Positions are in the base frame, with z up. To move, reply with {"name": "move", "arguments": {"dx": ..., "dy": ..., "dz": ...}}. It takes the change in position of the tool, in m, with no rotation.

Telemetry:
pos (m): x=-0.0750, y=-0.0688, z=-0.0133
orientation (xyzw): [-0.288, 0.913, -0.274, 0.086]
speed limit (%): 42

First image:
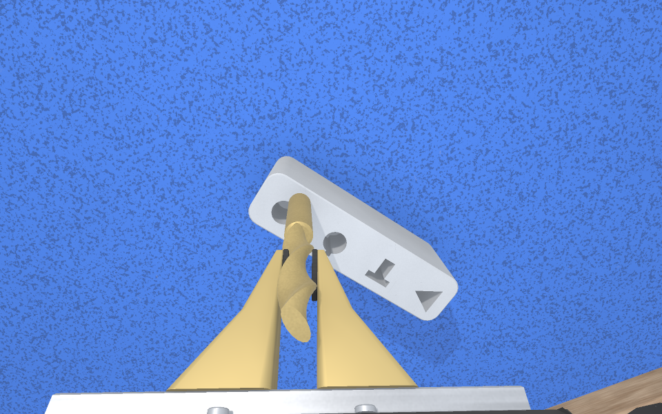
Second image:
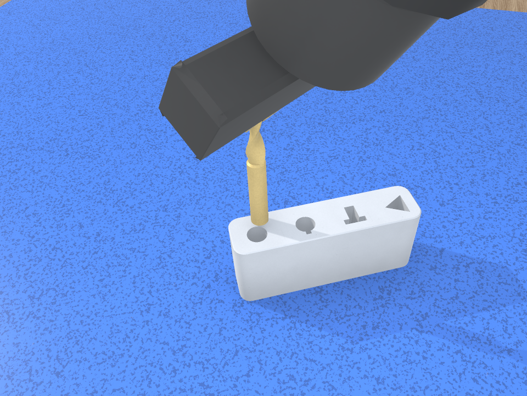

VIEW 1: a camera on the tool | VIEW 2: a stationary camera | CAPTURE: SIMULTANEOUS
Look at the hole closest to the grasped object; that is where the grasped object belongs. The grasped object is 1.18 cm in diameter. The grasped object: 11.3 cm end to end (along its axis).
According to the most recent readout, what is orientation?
[-0.288, 0.913, -0.274, 0.086]
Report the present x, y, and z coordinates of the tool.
x=-0.0750, y=-0.0688, z=-0.0133
